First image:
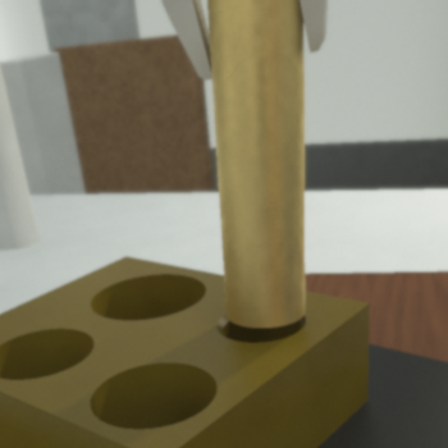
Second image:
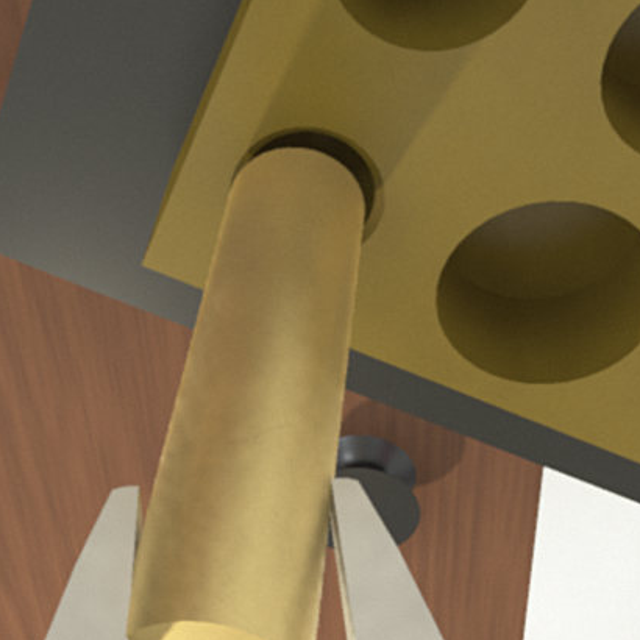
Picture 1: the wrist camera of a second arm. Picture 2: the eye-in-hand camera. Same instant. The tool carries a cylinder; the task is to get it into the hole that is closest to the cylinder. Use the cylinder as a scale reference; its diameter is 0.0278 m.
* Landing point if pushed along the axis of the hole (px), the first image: (266, 322)
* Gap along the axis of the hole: 4.0 mm
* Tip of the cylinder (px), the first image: (265, 312)
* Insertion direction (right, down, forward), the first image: [0.11, 0.86, 0.49]
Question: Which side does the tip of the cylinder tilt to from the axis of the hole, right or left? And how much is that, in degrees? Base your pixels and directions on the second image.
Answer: Right, 0.7 degrees
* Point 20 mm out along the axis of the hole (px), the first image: (257, 269)
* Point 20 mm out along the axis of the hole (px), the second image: (298, 250)
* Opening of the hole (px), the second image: (307, 197)
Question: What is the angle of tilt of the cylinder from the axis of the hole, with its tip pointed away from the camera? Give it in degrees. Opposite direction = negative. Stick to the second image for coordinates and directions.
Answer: -2.8
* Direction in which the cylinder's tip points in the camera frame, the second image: [0.14, -0.69, 0.71]
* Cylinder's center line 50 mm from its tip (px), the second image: (266, 368)
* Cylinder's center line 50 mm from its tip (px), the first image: (260, 166)
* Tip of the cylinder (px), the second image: (296, 207)
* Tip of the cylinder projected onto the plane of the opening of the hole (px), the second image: (298, 197)
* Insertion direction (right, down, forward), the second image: [0.12, -0.65, 0.75]
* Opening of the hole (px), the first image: (260, 322)
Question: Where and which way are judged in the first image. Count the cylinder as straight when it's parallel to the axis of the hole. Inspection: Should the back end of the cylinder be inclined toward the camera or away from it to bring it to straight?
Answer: The back end should be inclined 2.3° toward the camera.
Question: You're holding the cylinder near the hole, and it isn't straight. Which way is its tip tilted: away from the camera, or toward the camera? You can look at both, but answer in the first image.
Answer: toward
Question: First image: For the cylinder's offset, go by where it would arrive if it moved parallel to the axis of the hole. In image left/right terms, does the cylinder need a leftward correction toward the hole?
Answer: Yes
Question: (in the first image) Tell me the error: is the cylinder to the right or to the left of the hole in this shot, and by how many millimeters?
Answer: To the right, 1.8 millimeters
